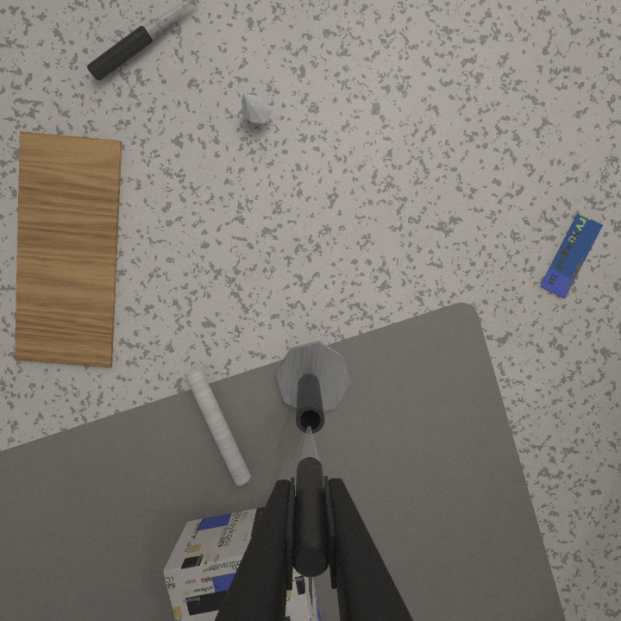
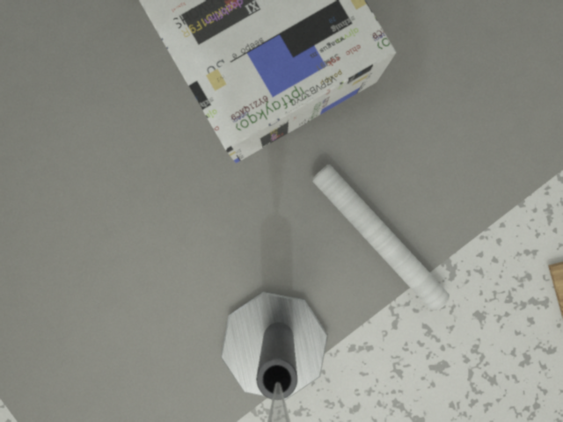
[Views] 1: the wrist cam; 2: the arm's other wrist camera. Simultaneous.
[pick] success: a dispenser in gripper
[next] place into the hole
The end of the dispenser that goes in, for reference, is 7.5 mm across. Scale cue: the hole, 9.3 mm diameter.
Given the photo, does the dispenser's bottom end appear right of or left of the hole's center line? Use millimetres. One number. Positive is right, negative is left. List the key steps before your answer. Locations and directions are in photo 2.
Leading end at (277, 385), hole at (276, 379)
Gap along the axis ≈ 7.2 mm
Pushed straight in, it lands at (278, 377)
Its miss has a component of 1.1 px right
Scale that way ≈ 3.14 px/mm
Offset = 1.1 / 3.14 = 0.4 mm
=> 0.4
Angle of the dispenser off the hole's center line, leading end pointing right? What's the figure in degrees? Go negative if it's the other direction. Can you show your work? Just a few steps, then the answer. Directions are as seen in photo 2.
Leading end at (277, 385)
20 mm back along its center line: (278, 413)
If it were straight, that would be at (277, 410)
The difference has a component of 1.6 px right
At about 3.81 px/mm, that's 1.6 / 3.81 = 0.4 mm
Its rear end leans asin(0.4 / 20) = 1° that way, so its leading end points left
=> -1
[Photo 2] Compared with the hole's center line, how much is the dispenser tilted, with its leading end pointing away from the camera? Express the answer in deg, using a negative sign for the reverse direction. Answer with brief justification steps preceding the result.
If it were straight, the dispenser would be seen about 18° from end-on
It's seen about 20° from end-on
Its rear end leans 20 - 18 = 2° farther from the camera, so its leading end points closer to the camera
=> -2
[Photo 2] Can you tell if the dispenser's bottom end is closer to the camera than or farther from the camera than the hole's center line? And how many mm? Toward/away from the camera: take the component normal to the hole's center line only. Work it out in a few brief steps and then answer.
Photo 2: leading end at (277, 385), hole at (276, 379)
Photo 1: leading end at (309, 427), hole at (310, 420)
Let g be the gap along the axis, d the offset away from photo 2's camera, and s the offset to the right in photo 2
s ≈ 0.4 mm
In photo 2 it looks 1.6 mm out along the axis: 0.31 g + 0.95 d = 1.6
In photo 1 it looks 3.2 mm out along the axis: 0.38 g - 0.85 d - 0.37 s = 3.2
Solving: g = 7.3 mm, d = -0.7 mm
=> closer, 0.7 mm
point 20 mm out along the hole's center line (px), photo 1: (310, 440)
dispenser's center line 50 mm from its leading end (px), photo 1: (309, 494)
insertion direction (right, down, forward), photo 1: [-0.02, -0.08, 1.00]
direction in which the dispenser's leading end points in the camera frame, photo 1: [-0.01, -0.04, 1.00]
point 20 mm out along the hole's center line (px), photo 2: (276, 402)
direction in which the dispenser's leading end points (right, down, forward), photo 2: [-0.02, -0.01, 1.00]
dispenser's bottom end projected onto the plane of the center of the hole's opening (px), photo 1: (308, 421)
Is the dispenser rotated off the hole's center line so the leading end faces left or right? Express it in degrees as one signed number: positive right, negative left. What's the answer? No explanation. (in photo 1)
0
